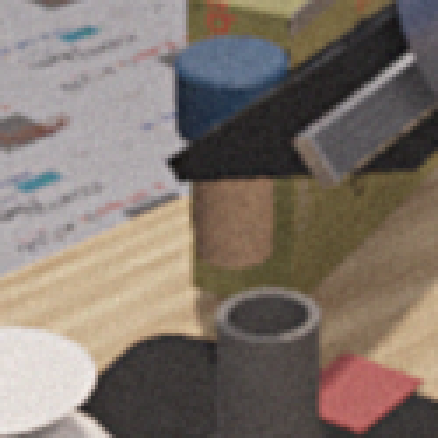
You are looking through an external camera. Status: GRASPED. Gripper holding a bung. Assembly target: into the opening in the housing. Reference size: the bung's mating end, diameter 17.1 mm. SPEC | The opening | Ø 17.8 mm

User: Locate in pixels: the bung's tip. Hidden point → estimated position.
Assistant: (234, 249)
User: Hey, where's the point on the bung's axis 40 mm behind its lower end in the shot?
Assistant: (231, 77)
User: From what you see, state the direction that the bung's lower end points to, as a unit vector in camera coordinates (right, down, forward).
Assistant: [-0.02, 0.95, 0.31]
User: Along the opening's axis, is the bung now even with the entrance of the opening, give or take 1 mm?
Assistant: No
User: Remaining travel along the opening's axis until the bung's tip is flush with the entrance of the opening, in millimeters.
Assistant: 15 mm
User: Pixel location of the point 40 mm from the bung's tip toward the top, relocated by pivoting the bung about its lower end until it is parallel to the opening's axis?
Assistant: (231, 77)
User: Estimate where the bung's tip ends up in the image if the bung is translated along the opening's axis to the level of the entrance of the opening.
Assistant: (234, 312)
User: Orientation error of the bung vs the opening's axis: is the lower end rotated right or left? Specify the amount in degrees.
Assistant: 0.0°
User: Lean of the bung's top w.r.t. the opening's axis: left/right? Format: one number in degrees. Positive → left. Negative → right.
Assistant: 0.0
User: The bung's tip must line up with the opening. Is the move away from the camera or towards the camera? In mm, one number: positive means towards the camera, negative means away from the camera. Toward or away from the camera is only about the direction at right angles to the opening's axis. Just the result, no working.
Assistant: 2
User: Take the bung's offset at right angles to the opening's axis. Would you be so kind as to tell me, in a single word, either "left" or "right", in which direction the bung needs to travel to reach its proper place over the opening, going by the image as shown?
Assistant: right
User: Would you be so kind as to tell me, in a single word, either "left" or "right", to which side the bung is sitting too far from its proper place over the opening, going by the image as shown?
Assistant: left
